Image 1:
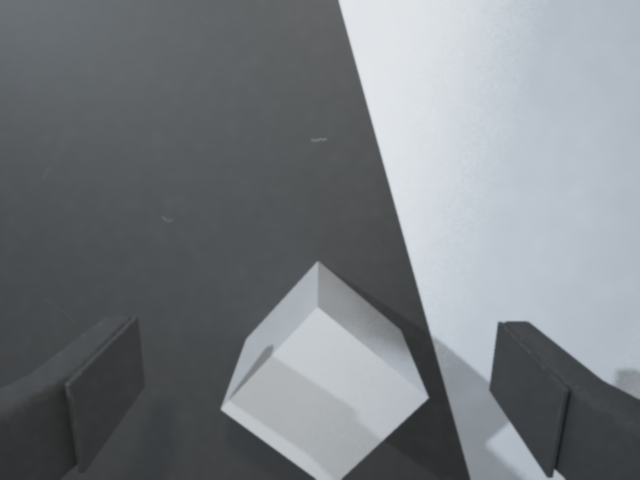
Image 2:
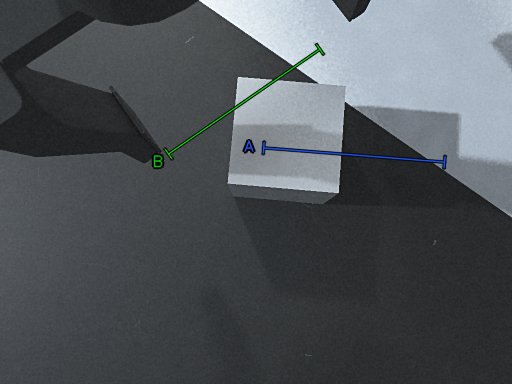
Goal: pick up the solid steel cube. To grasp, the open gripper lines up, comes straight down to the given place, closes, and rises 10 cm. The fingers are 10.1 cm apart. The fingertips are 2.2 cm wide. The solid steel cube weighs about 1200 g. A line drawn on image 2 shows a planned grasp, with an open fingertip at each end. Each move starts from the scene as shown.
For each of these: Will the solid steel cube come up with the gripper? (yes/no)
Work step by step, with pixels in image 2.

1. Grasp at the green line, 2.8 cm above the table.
Open fingertips: (168, 153) and (319, 49)
Way in: clear.
The fingers overlap it by 2.5 cm from their tips.
They meet a corner or a slope.
That's too steep for friction to hold.
Answer: no

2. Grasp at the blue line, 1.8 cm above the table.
Open fingertips: (263, 147) and (444, 162)
Way in: a finger hits the solid steel cube at (261, 153).
Answer: no
